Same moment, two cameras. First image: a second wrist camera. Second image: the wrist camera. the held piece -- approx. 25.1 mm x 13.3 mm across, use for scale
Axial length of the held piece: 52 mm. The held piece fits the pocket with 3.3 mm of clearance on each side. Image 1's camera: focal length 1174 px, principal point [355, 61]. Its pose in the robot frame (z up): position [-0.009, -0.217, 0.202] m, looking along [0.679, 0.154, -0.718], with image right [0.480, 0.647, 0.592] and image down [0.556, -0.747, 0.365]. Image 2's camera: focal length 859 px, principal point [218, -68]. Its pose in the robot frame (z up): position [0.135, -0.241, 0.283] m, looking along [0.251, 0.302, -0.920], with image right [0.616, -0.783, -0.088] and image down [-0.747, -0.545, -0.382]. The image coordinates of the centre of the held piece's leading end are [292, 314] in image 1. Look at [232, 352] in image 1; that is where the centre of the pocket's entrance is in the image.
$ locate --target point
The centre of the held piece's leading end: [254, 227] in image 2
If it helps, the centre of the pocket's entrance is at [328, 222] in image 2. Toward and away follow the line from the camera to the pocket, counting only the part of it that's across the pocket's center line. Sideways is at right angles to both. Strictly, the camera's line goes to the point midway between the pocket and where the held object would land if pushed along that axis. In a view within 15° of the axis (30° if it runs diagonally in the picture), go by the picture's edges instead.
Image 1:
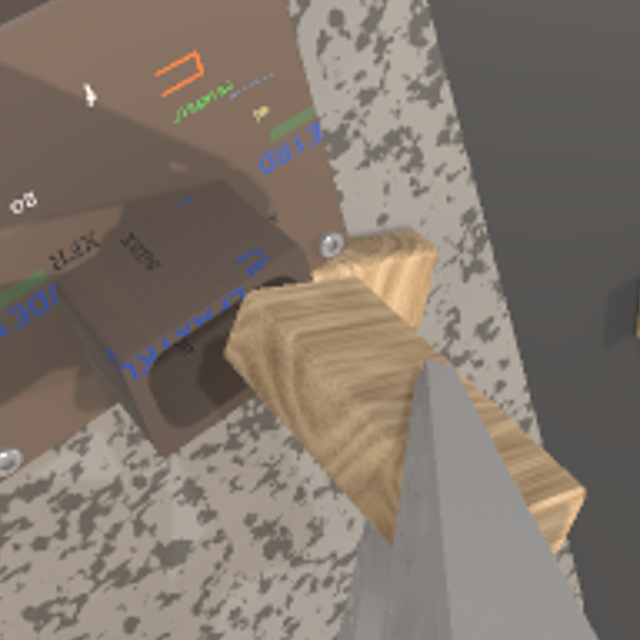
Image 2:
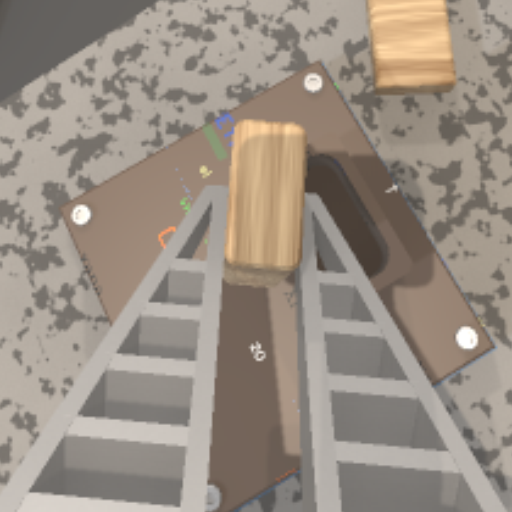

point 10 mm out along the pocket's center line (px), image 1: [262, 383]
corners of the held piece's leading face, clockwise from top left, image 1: [245, 291], [357, 276], [334, 335], [222, 355]
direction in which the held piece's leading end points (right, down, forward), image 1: [-0.61, -0.45, 0.66]
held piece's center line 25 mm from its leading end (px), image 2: [259, 212]
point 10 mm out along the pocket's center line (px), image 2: [329, 219]
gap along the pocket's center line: 16 mm
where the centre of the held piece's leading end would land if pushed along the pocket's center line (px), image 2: [257, 231]
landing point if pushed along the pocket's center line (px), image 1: [241, 266]

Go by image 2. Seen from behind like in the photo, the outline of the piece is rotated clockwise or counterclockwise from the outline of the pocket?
clockwise

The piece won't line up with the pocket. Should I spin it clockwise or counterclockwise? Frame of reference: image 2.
Spin it 33° counterclockwise.

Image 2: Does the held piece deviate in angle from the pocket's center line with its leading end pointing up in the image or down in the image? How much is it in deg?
3 degrees down

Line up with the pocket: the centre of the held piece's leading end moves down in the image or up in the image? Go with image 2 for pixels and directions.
up

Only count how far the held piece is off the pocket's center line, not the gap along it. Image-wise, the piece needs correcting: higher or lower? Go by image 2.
Higher

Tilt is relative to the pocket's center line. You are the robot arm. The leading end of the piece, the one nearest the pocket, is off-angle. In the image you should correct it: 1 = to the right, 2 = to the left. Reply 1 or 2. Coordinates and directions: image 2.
1

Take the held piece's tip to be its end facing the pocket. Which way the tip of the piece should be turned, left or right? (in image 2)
It should be turned to the right.

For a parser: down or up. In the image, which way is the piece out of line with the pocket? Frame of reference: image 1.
up
